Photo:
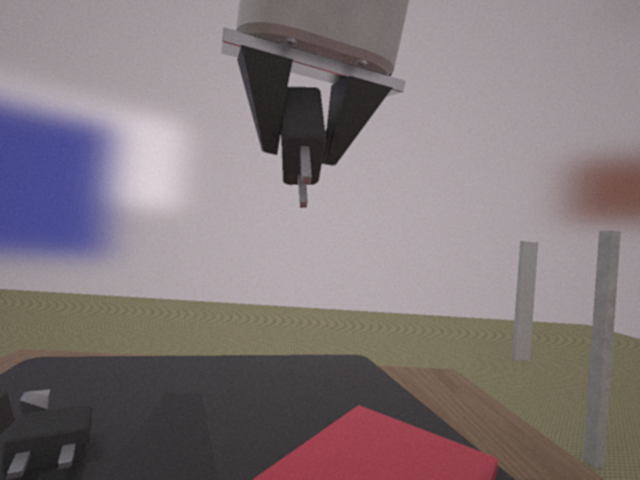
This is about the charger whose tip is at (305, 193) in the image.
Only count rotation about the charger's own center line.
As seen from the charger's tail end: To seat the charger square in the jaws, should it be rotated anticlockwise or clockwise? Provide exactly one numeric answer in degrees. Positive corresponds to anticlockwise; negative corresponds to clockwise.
+14.0
